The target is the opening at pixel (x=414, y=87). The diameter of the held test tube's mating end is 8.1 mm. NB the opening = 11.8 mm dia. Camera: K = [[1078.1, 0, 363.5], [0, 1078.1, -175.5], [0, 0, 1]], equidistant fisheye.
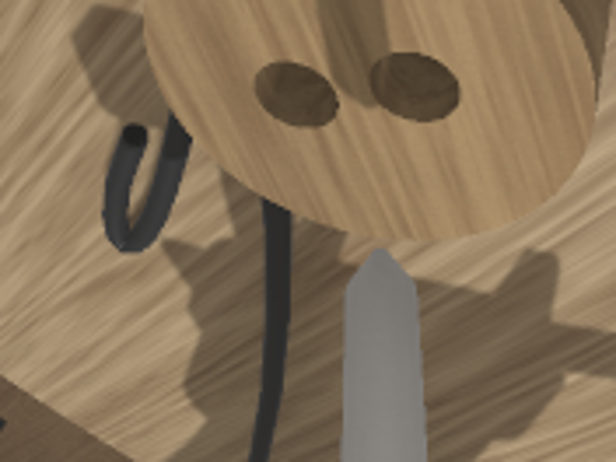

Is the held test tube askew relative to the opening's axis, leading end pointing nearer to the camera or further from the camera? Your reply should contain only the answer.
Further
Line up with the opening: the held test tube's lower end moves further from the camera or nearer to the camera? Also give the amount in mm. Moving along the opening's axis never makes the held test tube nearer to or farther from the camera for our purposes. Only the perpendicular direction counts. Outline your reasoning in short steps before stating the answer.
Leading end at (380, 254), opening at (414, 87)
Gap along the axis ≈ 18.9 mm
Pushed straight in, it lands at (417, 146)
Its miss has a component of 54.5 px further from the camera
Scale that way ≈ 5.43 px/mm
Offset = 54.5 / 5.43 = 10.0 mm
So: Nearer, 10.0 mm
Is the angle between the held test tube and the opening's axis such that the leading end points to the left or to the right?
Left
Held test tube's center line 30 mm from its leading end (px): (384, 440)
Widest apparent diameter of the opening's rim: 94 px
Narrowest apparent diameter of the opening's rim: 67 px
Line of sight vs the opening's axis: 44 degrees
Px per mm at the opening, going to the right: 8.0
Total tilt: 20 degrees
